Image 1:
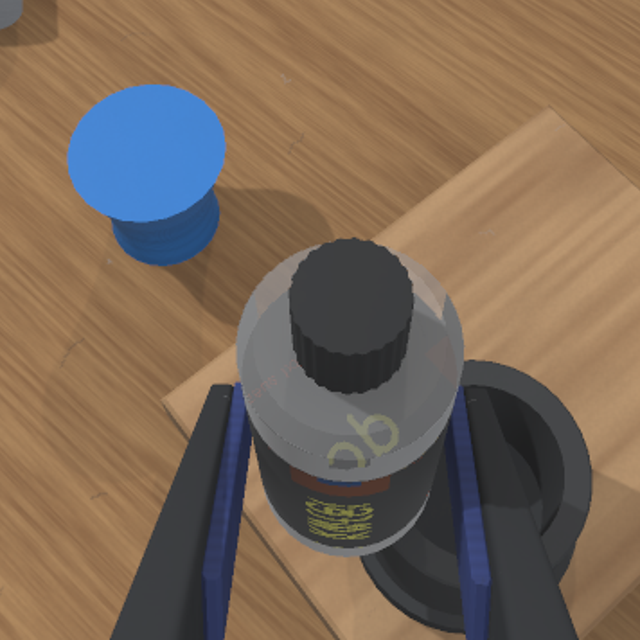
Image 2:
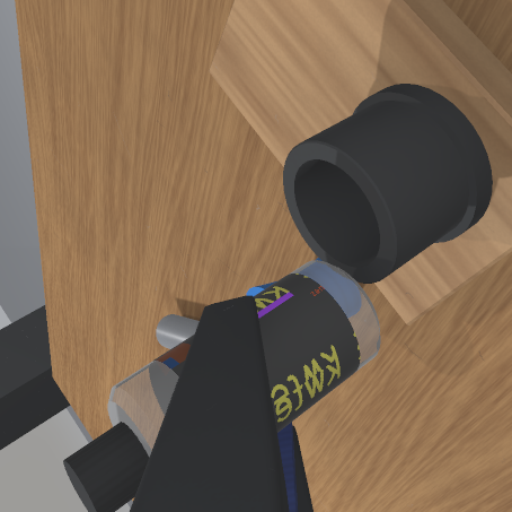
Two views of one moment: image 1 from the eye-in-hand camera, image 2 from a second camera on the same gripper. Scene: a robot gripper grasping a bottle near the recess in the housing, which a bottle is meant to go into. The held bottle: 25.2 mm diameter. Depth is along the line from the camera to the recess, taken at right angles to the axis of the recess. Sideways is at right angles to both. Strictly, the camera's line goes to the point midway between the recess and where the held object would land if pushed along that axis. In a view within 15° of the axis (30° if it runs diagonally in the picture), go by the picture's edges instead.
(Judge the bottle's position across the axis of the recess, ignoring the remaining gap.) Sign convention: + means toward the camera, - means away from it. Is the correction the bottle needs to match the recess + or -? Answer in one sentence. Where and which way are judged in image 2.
The correction is +.
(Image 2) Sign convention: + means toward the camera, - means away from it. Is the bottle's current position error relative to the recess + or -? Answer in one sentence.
The error is -.
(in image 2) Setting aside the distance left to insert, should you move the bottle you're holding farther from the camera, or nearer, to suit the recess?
Nearer
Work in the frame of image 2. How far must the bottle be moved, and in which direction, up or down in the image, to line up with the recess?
17.9 mm up
